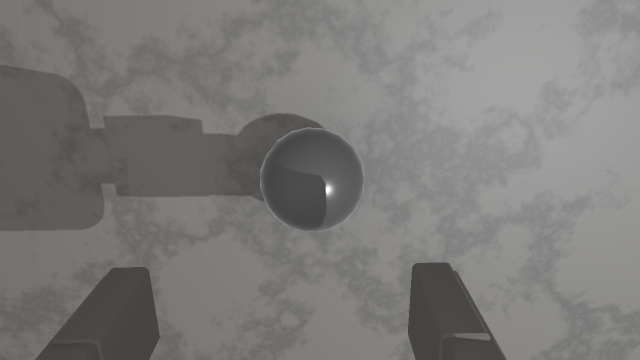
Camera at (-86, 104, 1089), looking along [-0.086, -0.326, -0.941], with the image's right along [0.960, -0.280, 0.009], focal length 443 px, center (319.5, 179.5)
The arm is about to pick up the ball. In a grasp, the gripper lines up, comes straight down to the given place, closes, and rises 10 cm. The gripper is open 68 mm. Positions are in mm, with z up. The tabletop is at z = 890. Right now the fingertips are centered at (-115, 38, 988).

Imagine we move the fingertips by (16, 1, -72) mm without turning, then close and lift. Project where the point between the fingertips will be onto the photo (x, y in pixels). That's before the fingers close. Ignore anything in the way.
(330, 188)

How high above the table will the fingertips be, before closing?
26 mm

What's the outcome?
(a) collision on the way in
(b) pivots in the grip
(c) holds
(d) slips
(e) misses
c

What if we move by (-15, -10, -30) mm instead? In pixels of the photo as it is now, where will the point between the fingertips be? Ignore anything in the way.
(254, 284)

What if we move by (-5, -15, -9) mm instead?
(285, 329)

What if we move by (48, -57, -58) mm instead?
(440, 301)

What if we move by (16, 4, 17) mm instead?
(339, 316)

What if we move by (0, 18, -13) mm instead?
(266, 224)

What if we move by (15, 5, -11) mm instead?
(331, 250)
